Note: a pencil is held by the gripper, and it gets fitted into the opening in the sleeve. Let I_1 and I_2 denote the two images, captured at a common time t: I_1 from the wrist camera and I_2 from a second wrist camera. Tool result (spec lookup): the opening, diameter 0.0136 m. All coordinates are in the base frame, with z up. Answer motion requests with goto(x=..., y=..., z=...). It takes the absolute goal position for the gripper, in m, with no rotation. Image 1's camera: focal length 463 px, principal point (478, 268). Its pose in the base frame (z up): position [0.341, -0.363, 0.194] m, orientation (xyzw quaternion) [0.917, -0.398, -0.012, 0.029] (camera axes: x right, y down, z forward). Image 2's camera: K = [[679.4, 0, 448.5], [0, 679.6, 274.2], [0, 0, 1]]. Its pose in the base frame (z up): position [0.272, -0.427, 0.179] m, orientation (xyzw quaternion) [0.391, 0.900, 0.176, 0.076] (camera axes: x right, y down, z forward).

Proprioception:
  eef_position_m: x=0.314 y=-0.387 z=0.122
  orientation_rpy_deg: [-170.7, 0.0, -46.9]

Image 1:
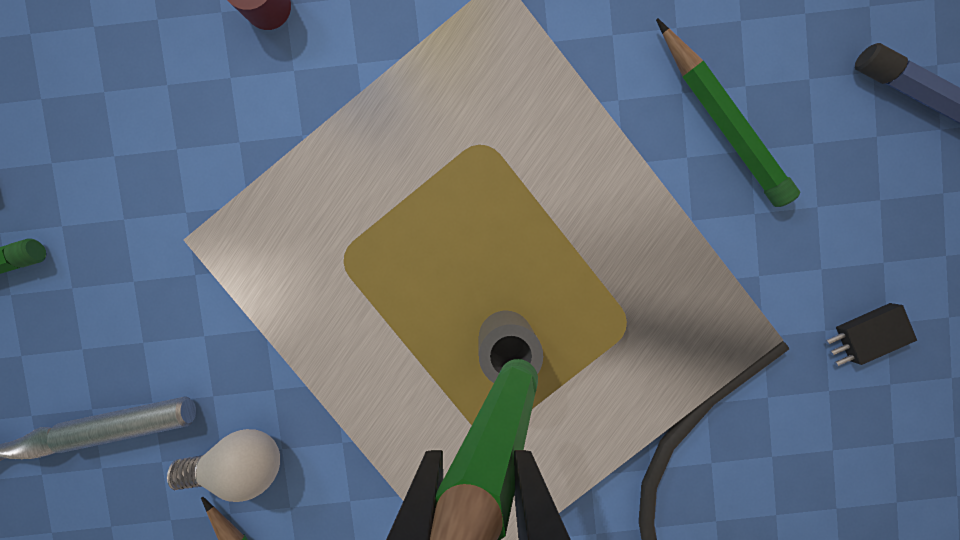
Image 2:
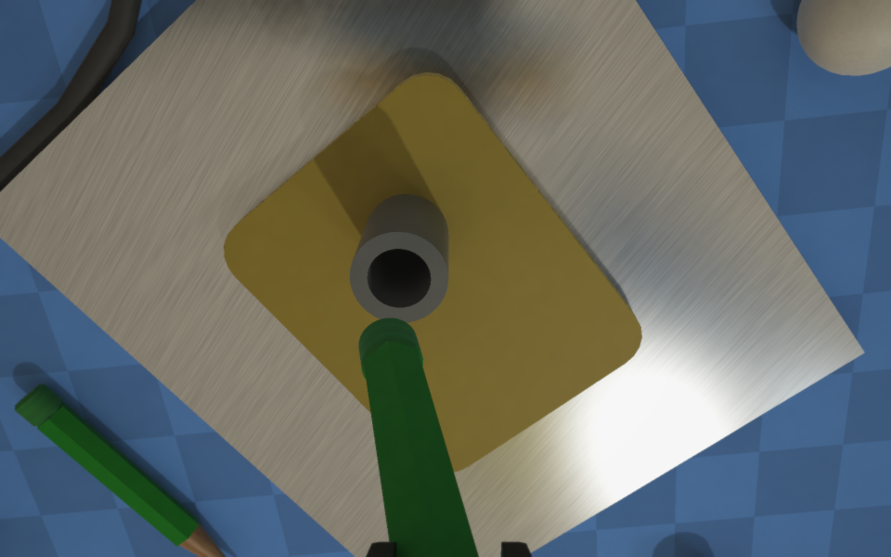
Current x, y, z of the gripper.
x=0.314 y=-0.387 z=0.122

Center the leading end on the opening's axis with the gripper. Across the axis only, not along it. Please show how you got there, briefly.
Now at x=0.314 y=-0.387 z=0.122
Move by x=-0.001 y=-0.001 z=0.000
x: 0.314 - 0.001 = 0.313
y: -0.387 - 0.001 = -0.388
z: 0.122 + 0.000 = 0.122
Answer: goto(x=0.313, y=-0.388, z=0.122)
